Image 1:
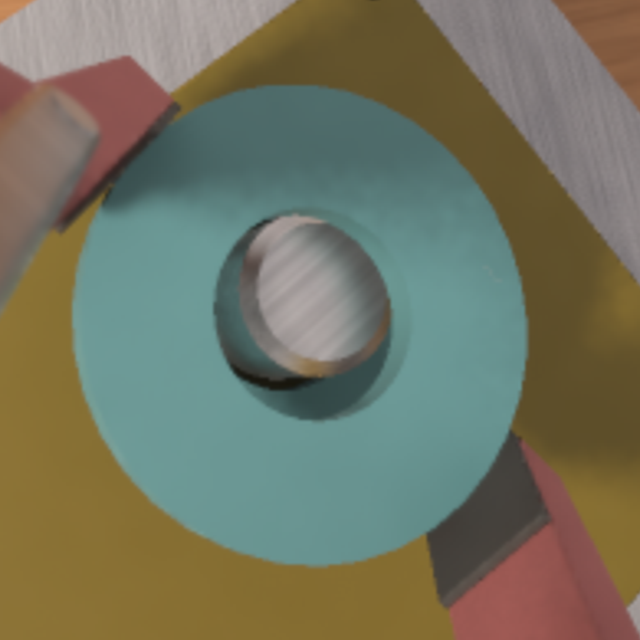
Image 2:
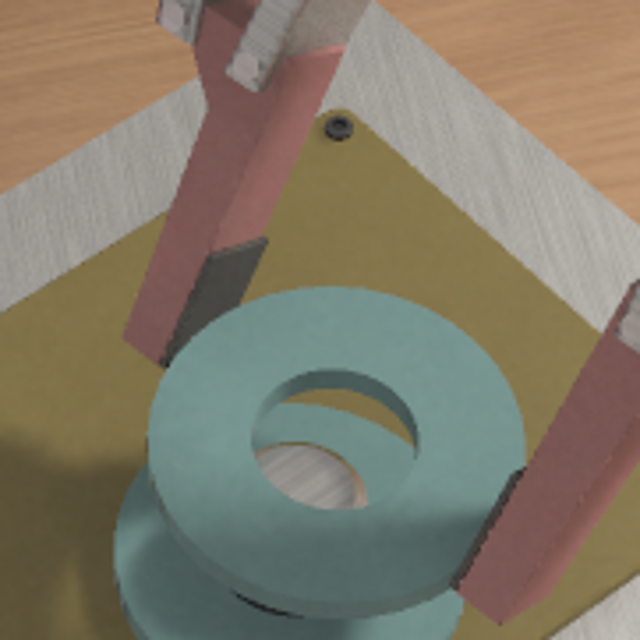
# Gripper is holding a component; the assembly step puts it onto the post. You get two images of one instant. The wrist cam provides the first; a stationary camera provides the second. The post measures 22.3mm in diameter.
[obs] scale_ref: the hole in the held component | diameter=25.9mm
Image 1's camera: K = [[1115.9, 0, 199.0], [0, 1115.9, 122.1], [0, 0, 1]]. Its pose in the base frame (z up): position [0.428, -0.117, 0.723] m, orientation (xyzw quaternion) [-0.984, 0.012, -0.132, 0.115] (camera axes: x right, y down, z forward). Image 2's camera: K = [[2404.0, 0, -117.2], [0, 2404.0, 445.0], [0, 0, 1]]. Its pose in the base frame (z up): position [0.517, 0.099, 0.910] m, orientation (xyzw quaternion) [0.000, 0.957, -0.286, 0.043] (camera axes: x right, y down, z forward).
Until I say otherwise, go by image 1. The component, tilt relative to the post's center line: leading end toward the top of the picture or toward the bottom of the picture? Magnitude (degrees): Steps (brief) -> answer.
Leading end at [298, 316]
10 mm back along its center line: [328, 308]
If it were straight, that would be at [327, 310]
The difference has a component of 2.0 px toward the top of the picture
At about 8.57 px/mm, that's 2.0 / 8.57 = 0.2 mm
Its rear end leans asin(0.2 / 10) = 1° that way, so its leading end points toward the bottom of the picture
Answer: 1 degree down
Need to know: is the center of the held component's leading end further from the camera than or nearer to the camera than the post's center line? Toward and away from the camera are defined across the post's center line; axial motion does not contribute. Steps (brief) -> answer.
Image 1: leading end at [298, 316], post at [323, 290]
Image 2: leading end at [332, 457], post at [297, 492]
Let g be the gap along the axis, d the offset away from image 1's camera, and s the offset downward in image 1
s ≈ 2.5 mm
In image 1 it looks -3.8 mm out along the axis: 0.37 g + 0.93 d - 0.02 s = -3.8
In image 2 it looks 6.3 mm out along the axis: 0.54 g - 0.27 d + 0.8 s = 6.3
Solving: g = 5.0 mm, d = -6.0 mm
Answer: nearer
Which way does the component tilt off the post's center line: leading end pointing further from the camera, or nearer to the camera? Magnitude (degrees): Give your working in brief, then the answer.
Leading end at [298, 316]
10 mm back along its center line: [328, 308]
If it were straight, that would be at [327, 310]
The difference has a component of 1.4 px further from the camera
At about 7.84 px/mm, that's 1.4 / 7.84 = 0.2 mm
Its rear end leans asin(0.2 / 10) = 1° that way, so its leading end points nearer to the camera
Answer: 1 degree nearer
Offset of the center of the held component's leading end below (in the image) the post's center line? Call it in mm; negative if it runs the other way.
2.5
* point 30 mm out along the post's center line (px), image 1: [423, 266]
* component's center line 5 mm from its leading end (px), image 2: [334, 440]
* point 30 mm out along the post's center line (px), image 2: [309, 385]
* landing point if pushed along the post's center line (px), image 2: [330, 473]
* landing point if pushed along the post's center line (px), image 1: [286, 318]
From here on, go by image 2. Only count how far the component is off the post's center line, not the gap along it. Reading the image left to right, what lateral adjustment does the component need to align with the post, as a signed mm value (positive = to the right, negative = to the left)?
-4.8 mm
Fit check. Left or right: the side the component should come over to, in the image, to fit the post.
Left
